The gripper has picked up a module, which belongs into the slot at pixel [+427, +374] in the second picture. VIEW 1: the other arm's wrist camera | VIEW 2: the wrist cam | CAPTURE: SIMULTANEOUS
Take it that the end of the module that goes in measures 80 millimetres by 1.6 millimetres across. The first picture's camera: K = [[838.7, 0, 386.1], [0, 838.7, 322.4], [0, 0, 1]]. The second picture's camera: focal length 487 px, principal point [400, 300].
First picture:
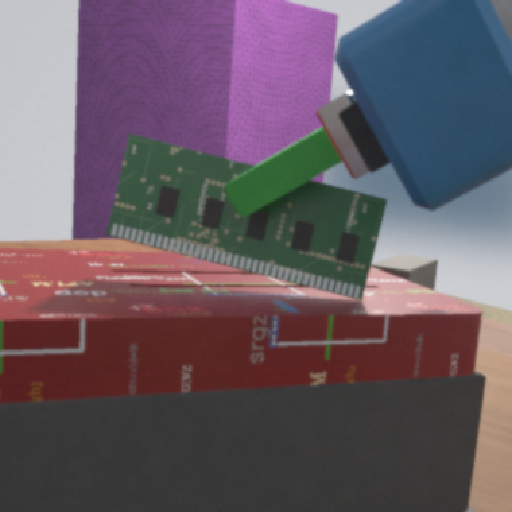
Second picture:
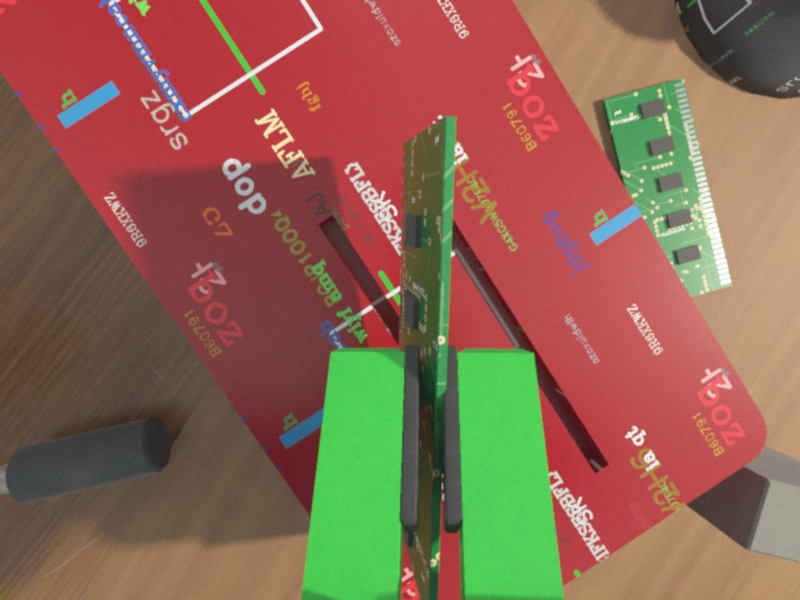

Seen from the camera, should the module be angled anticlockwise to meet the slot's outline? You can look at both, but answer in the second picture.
Yes
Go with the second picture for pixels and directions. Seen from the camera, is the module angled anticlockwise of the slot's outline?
No
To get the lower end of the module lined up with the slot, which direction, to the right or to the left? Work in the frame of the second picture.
Right
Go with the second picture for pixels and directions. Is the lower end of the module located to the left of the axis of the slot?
Yes
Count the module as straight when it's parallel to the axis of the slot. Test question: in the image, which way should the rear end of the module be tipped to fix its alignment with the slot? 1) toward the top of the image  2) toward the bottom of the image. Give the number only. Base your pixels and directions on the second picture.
1
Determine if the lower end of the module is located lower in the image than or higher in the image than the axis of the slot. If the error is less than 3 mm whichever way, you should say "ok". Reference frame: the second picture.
Higher
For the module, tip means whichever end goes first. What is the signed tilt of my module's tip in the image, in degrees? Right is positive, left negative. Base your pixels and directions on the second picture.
-8°
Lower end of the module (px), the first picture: [234, 267]
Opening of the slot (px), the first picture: [263, 285]
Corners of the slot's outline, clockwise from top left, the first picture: [128, 283], [375, 285], [380, 287], [131, 286]
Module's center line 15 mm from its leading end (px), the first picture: [246, 219]
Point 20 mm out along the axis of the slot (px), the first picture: [268, 222]
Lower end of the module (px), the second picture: [402, 341]
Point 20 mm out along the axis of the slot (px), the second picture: [438, 396]
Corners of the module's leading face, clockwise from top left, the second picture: [402, 153], [410, 154], [402, 503], [395, 504]
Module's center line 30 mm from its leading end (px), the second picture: [438, 394]
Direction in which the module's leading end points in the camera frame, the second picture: [-0.18, -0.19, 0.97]
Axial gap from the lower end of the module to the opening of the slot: 5.6 mm
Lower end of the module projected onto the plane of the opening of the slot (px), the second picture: [401, 337]
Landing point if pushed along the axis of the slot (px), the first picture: [233, 286]
